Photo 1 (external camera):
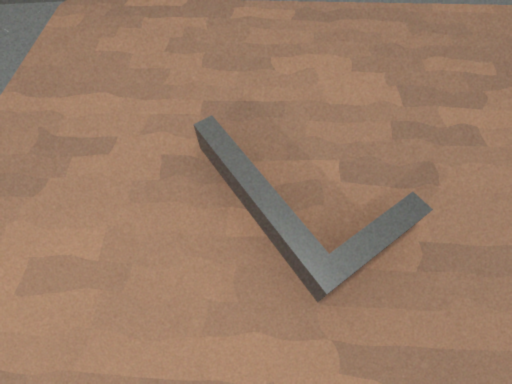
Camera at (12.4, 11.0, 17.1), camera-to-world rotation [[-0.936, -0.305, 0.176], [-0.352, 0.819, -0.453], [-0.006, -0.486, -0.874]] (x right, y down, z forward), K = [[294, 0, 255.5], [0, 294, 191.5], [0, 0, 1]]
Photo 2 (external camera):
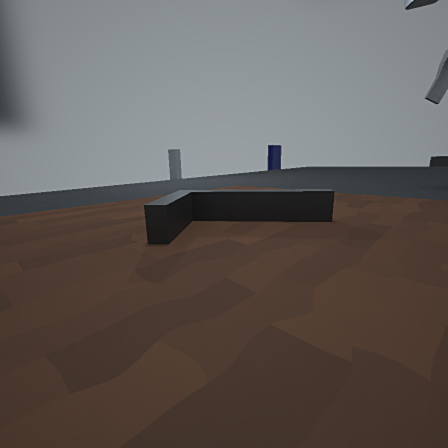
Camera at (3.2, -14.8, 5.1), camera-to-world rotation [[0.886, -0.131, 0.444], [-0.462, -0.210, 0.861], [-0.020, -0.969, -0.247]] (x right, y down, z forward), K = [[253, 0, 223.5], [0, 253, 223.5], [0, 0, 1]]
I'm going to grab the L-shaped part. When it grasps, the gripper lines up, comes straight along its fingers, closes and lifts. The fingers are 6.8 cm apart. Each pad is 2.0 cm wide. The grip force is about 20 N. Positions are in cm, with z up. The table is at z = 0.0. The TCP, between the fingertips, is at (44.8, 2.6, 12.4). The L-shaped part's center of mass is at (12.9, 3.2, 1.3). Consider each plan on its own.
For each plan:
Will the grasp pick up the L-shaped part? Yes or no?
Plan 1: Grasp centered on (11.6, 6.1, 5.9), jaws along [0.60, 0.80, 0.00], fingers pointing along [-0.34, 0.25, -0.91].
No
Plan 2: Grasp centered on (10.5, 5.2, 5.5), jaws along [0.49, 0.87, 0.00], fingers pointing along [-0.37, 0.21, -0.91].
No
